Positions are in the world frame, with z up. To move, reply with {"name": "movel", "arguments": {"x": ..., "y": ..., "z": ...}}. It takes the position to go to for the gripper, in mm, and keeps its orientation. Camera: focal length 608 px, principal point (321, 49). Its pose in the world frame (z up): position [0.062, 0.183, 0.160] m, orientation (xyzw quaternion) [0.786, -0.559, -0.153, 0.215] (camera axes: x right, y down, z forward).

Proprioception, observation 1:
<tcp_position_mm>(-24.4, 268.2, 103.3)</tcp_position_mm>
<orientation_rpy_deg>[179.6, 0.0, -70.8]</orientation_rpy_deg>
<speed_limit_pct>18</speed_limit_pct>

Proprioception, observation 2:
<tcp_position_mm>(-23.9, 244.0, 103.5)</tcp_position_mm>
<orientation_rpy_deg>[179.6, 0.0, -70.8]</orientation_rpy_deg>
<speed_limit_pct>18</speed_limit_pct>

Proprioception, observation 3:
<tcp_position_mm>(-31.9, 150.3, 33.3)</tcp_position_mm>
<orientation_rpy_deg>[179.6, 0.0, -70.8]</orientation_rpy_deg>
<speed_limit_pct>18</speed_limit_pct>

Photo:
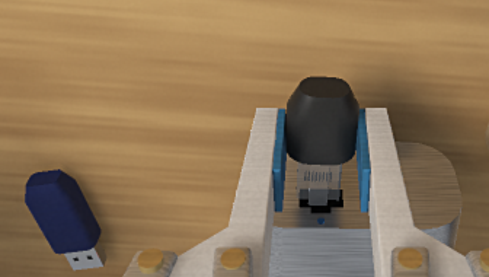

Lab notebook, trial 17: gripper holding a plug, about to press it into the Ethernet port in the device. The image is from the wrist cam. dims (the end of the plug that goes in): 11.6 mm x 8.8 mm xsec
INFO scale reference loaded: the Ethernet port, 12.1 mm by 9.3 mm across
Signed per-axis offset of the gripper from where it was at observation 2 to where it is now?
(-8.0, -93.7, -70.2)

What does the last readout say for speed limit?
18%

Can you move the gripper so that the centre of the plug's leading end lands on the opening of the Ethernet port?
{"name": "movel", "arguments": {"x": -34.3, "y": 148.5, "z": 33.0}}
